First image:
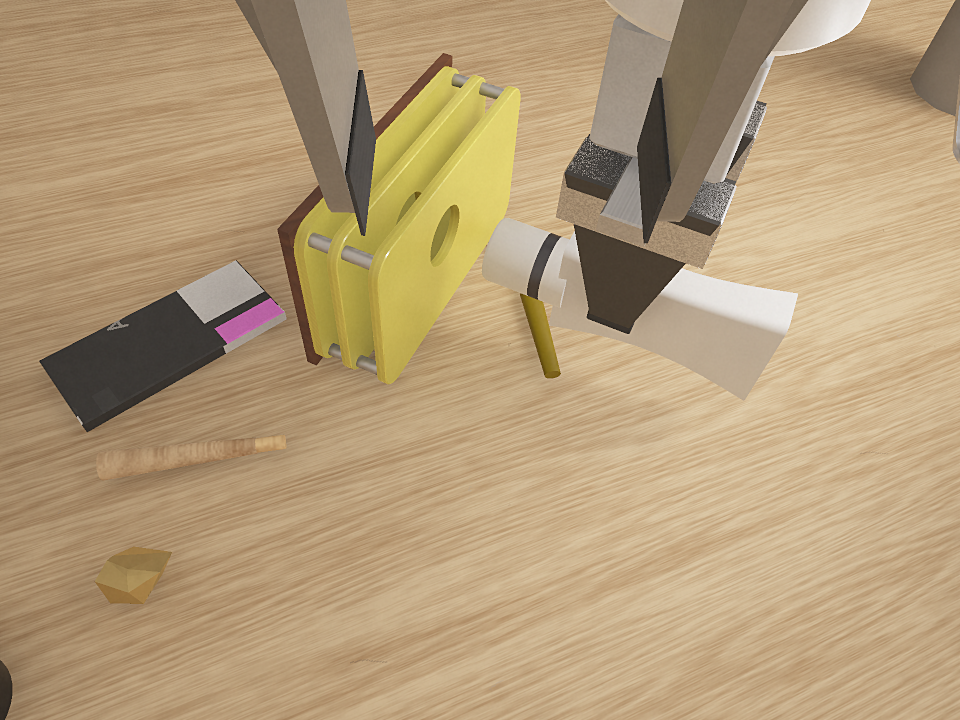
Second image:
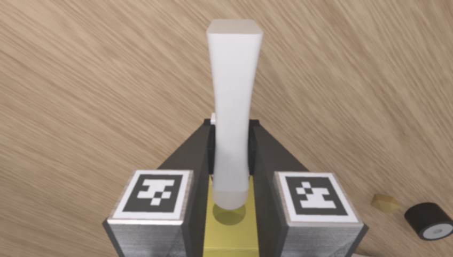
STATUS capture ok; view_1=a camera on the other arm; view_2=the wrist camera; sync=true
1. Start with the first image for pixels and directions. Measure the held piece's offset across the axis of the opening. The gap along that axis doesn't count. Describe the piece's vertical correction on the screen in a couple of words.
Move it down
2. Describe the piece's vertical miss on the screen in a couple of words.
Too far up
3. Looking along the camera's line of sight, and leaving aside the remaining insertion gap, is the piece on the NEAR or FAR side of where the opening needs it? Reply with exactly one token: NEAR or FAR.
NEAR
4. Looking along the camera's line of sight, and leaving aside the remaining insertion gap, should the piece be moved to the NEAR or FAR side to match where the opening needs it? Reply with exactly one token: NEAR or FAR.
FAR
